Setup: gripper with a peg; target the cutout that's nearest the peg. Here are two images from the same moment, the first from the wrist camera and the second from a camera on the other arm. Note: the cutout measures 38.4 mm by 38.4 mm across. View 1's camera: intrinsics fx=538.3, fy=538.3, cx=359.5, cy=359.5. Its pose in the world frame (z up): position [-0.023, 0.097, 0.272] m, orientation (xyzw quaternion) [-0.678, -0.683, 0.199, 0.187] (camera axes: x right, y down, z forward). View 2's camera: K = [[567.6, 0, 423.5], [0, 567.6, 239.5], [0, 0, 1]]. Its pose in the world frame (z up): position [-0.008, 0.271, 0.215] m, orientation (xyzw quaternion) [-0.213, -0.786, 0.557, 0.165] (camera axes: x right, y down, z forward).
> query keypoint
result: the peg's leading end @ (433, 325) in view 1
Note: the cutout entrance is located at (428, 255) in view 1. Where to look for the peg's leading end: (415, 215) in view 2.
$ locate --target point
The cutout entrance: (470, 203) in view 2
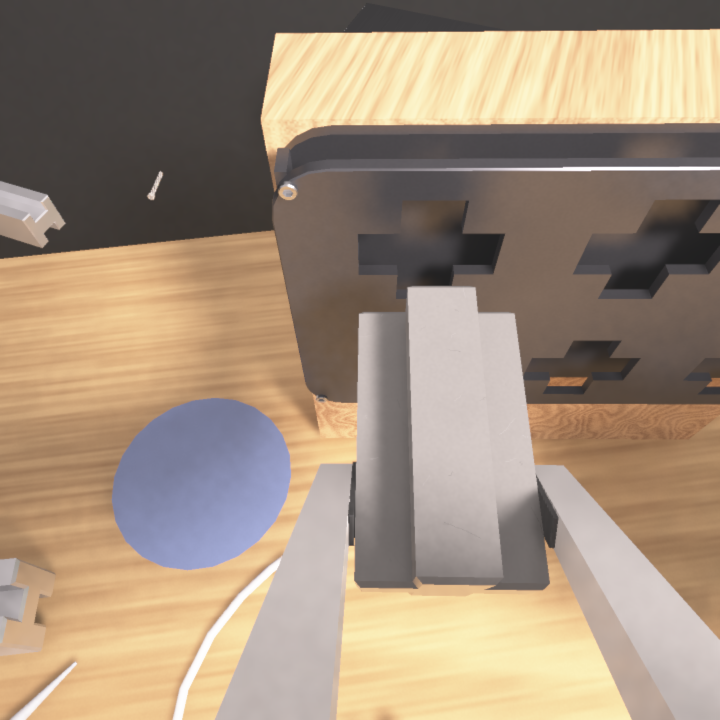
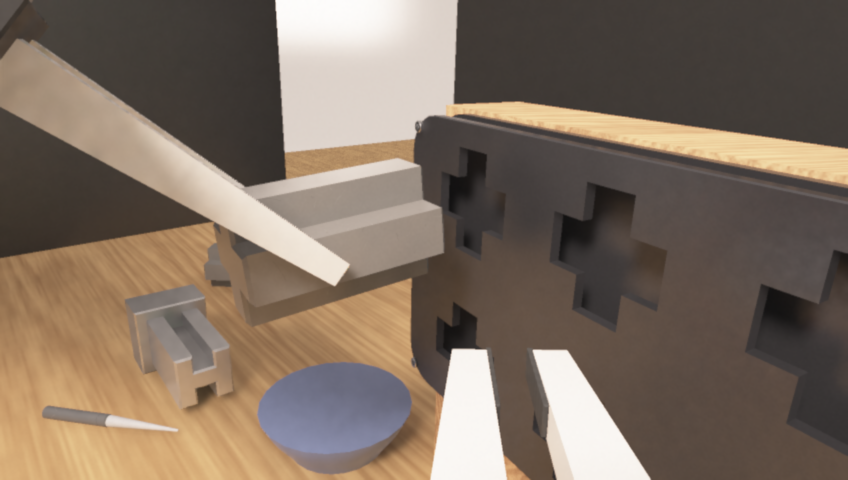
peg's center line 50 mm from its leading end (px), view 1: (444, 529)
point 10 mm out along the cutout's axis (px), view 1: (430, 283)
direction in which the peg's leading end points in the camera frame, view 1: [0.01, -0.89, 0.45]
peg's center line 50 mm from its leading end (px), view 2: (270, 251)
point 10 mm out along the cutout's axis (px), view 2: (446, 207)
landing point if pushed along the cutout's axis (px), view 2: (470, 207)
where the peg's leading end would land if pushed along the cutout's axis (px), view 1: (428, 258)

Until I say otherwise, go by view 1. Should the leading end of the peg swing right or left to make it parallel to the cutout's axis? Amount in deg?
left, 1°

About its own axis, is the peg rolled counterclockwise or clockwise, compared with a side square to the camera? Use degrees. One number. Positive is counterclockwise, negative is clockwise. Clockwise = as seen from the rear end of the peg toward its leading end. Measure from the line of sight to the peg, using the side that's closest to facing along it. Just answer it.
-7

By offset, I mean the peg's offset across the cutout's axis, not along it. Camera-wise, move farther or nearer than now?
Nearer

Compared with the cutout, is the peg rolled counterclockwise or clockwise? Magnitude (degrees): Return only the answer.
counterclockwise, 1°

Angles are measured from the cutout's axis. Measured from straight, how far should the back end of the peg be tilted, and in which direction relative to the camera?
5°, toward the camera

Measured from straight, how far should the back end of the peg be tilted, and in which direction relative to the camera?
5°, toward the camera

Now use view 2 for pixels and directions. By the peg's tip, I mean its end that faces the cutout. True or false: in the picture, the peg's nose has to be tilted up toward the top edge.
False
